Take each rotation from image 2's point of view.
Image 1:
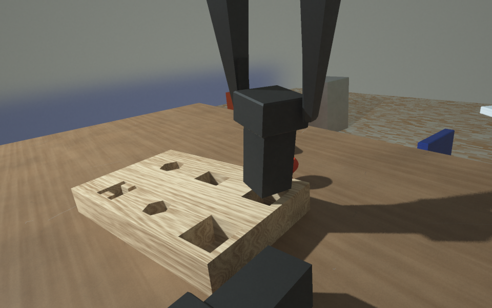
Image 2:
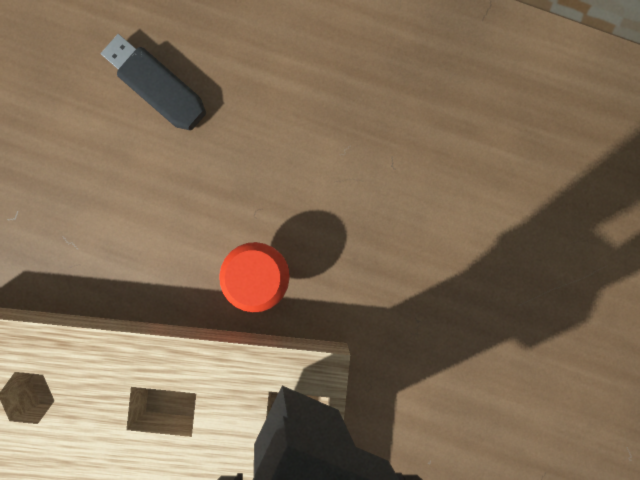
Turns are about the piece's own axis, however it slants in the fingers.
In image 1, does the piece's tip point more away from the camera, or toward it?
away

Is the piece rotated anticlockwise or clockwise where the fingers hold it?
clockwise

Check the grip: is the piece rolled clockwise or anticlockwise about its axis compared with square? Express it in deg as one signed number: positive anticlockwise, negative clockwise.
-26
